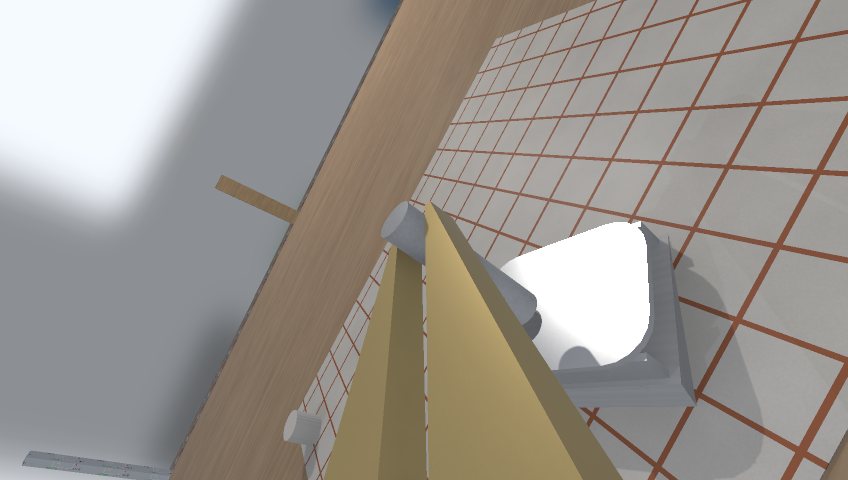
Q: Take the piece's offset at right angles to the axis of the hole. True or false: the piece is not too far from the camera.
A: True
